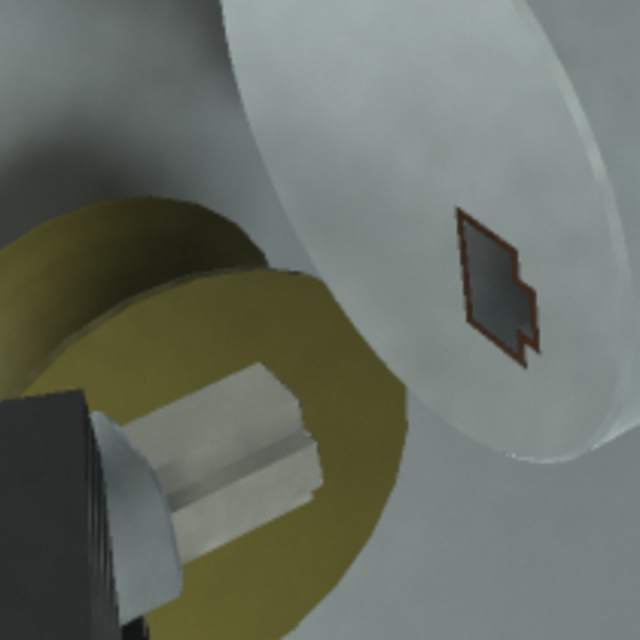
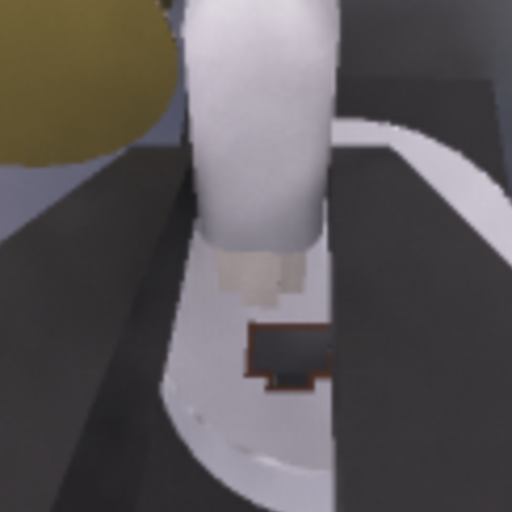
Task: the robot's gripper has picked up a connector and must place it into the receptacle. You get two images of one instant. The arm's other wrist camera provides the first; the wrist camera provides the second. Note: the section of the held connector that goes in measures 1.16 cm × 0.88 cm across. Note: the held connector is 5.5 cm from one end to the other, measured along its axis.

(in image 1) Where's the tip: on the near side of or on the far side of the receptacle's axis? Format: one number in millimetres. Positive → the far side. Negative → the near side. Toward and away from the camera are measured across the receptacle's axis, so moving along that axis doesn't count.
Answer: 2
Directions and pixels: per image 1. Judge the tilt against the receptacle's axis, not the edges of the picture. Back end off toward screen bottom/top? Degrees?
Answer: Toward screen top, 2°
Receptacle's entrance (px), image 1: (491, 287)
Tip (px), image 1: (288, 429)
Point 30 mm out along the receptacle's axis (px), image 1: (215, 429)
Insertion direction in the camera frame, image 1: [0.87, -0.39, 0.30]
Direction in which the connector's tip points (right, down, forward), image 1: [0.88, -0.36, 0.32]
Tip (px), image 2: (262, 271)
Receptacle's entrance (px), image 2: (291, 350)
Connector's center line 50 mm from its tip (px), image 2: (262, 7)
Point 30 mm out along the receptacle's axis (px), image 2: (288, 242)
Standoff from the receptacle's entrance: 23 mm
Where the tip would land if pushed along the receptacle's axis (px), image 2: (268, 352)
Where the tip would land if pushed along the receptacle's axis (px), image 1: (497, 320)
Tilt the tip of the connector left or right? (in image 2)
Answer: Right
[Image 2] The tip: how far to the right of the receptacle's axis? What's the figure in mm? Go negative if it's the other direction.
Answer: -4
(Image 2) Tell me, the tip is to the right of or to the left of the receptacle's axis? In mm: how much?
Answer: Left, 4 mm
